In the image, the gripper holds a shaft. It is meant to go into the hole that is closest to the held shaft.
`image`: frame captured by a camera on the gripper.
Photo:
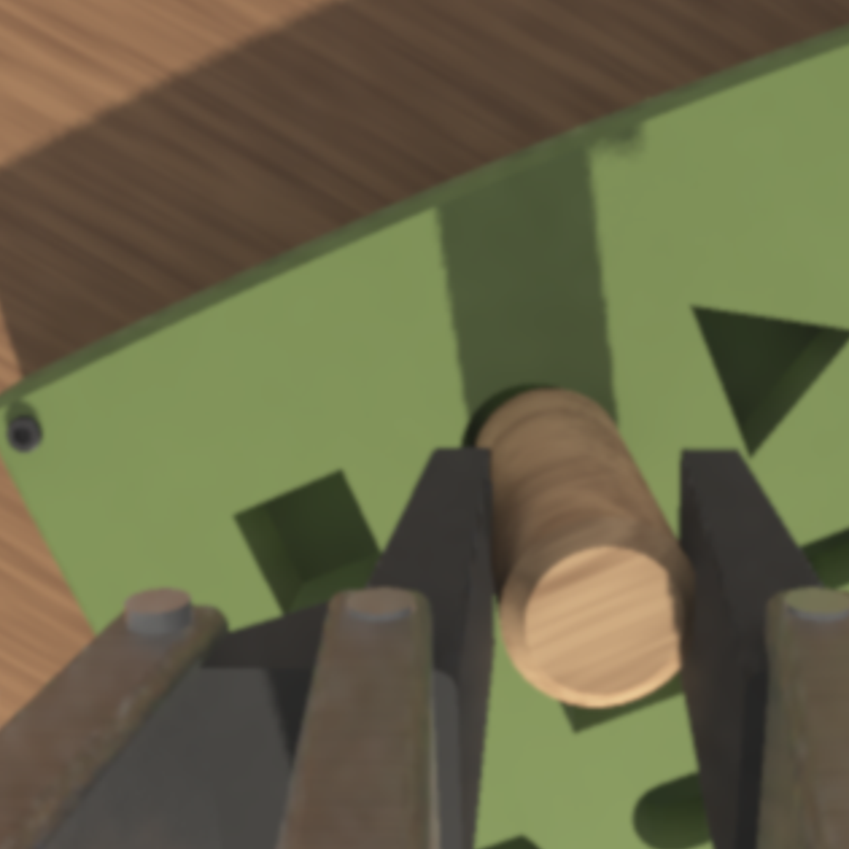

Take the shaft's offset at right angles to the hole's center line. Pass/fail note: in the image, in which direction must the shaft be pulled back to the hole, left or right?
Left

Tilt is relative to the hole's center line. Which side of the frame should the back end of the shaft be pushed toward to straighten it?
Left

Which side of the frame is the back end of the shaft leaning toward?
Right

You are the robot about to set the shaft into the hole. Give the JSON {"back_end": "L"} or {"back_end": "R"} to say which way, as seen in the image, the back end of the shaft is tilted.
{"back_end": "R"}
